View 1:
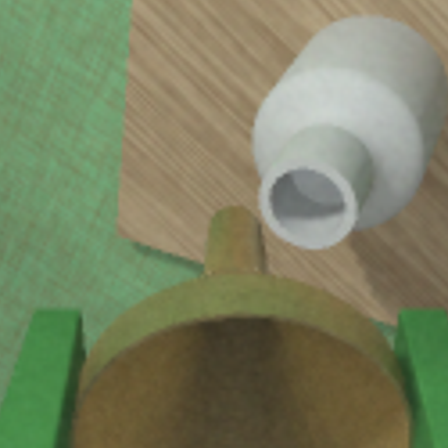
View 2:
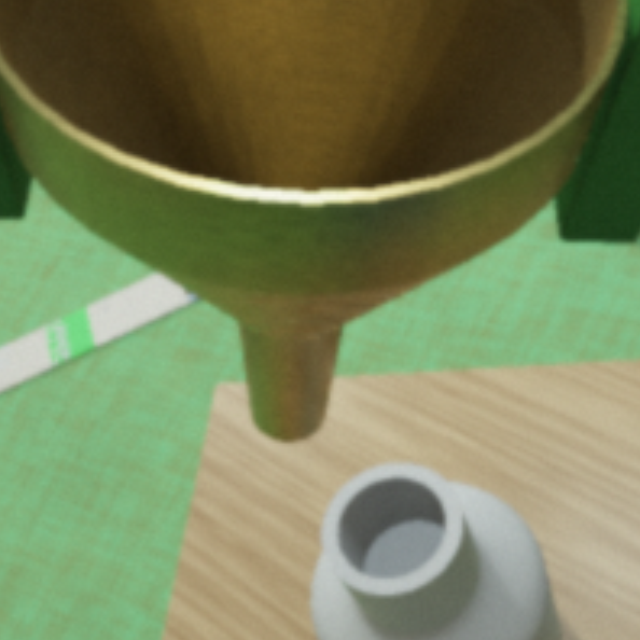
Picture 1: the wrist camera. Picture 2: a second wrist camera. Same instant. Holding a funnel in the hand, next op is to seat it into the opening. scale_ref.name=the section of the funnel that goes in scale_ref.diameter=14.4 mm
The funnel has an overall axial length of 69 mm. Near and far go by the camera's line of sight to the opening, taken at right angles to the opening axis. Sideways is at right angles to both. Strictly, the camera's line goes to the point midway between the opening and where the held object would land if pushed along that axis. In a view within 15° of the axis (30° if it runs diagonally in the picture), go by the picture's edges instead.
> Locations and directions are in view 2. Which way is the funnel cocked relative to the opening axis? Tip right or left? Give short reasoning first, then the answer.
Tip at (288, 409)
50 mm back along its center line: (296, 140)
If it were straight, that would be at (132, 159)
The difference has a component of 150.4 px right
At about 9.68 px/mm, that's 150.4 / 9.68 = 15.5 mm
Its rear end leans asin(15.5 / 50) = 18° that way, so its tip points left
Answer: left

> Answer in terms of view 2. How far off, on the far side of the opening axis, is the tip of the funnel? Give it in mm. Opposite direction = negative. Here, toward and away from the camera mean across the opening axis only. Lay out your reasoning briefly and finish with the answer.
View 2: tip at (288, 409), opening at (390, 526)
View 1: tip at (234, 229), opening at (307, 204)
Let g be the gap along the axis, d the offset away from view 2's camera, and s the offset to the right in view 2
s ≈ -4.6 mm
In view 2 it looks 22.8 mm out along the axis: 0.48 g + 0.88 d + 0.03 s = 22.8
In view 1 it looks 12.2 mm out along the axis: 0.54 g - 0.55 d - 0.63 s = 12.2
Solving: g = 28.1 mm, d = 10.7 mm
Answer: 10.7
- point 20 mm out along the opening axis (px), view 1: (283, 247)
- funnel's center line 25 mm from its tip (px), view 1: (236, 295)
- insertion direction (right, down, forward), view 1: [0.34, -0.58, 0.74]
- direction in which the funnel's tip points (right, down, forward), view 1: [0.00, -0.62, 0.79]
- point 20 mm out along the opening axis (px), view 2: (359, 471)
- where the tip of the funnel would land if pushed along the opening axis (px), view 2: (340, 494)
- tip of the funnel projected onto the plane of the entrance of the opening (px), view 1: (273, 170)

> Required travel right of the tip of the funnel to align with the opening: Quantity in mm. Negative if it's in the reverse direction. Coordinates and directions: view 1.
11.2
